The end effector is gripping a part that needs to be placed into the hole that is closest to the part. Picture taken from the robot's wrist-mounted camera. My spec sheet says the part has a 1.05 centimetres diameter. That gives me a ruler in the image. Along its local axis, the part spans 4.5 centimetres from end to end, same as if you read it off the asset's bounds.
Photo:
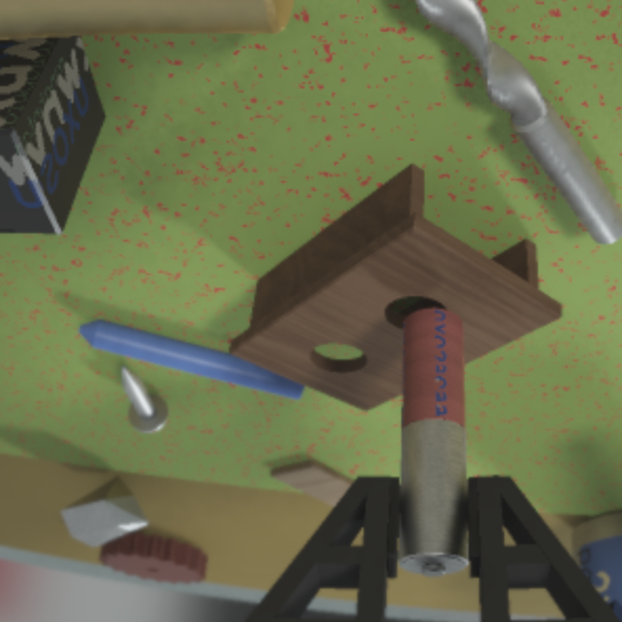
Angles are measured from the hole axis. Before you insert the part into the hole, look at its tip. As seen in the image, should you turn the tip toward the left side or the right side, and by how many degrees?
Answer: The right side, 2 degrees
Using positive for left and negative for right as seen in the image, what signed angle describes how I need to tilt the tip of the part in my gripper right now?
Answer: -2°
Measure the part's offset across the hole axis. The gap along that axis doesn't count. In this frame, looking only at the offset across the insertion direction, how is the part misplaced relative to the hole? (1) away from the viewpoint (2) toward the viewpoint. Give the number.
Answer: 2
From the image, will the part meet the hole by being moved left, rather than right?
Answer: Yes
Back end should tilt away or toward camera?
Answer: away
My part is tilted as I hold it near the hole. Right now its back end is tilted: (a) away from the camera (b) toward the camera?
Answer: b
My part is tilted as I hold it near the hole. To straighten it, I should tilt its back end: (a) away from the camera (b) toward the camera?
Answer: a
